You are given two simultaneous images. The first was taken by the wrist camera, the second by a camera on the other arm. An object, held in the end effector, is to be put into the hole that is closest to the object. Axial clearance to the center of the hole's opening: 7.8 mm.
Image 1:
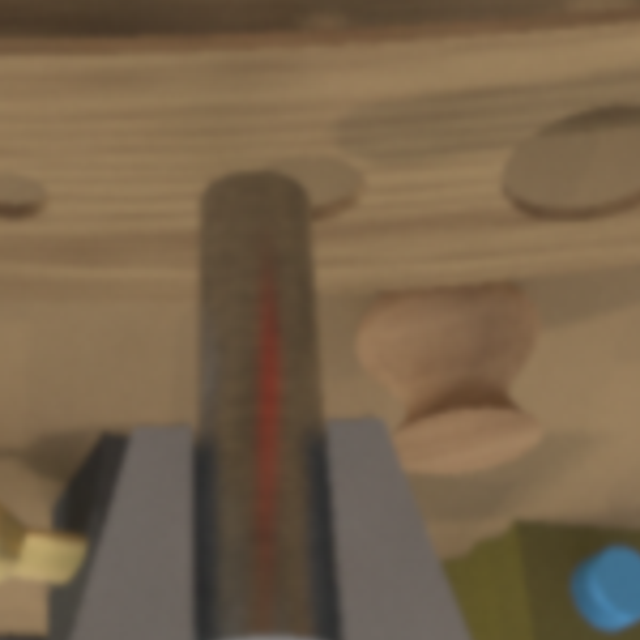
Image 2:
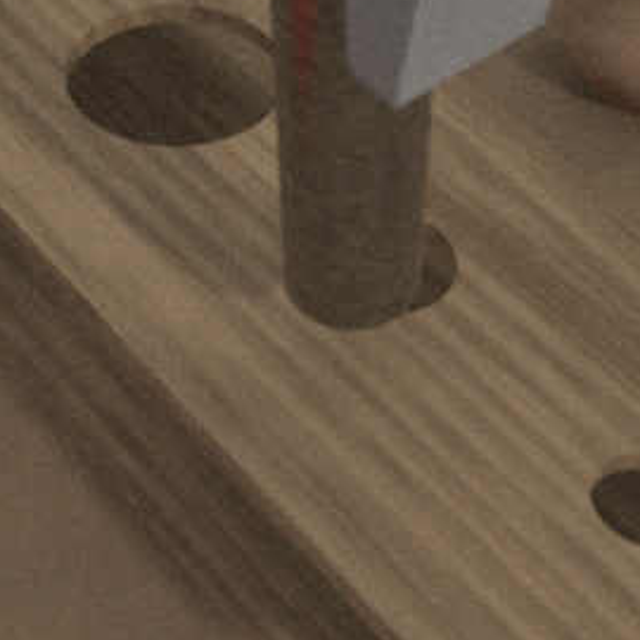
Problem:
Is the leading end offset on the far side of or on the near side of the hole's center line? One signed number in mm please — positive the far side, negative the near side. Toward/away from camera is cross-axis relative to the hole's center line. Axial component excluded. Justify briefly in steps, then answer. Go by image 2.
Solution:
Image 2: leading end at (352,276), hole at (384,260)
Image 1: leading end at (254,205), hole at (305,190)
Let g be the gap along the axis, d the offset away from image 2's camera, and s the offset to the right in image 2
s ≈ -2.5 mm
In image 2 it looks -1.6 mm out along the axis: 0.71 g + 0.71 d + 0.01 s = -1.6
In image 1 it looks -5.1 mm across the axis (right is positive): 0.69 d - 0.72 s = -5.1
Solving: g = 7.8 mm, d = -10.0 mm
Answer: -10.0
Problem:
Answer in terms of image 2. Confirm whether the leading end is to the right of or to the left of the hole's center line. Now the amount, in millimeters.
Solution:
2.5 mm left
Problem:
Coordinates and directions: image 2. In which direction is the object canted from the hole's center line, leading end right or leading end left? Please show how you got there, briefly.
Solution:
Leading end at (352,276)
20 mm back along its center line: (353,91)
If it were straight, that would be at (373,79)
The difference has a component of 18.0 px left
At about 14.2 px/mm, that's 18.0 / 14.2 = 1.3 mm
Its tail end leans asin(1.3 / 20) = 4° that way, so its leading end points right
Answer: Right
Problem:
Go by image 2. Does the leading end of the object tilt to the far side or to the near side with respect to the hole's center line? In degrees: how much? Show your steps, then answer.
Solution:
If it were straight, the object would be seen about 44° from end-on
It's seen about 40° from end-on
Its tail end leans 44 - 40 = 4° to the near side, so its leading end points to the far side
Answer: 4° to the far side
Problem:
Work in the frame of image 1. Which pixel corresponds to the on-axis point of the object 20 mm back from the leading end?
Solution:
(259,370)
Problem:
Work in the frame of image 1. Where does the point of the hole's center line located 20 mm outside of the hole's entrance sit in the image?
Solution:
(317,349)
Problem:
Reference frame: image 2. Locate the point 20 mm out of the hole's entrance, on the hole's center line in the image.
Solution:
(407,81)
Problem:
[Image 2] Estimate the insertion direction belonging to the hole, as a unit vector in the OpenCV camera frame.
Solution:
[-0.03, 0.65, 0.76]
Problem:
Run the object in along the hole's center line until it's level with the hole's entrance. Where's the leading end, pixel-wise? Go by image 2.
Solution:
(345,341)
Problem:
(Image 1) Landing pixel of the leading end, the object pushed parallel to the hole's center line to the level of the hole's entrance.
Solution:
(252,144)
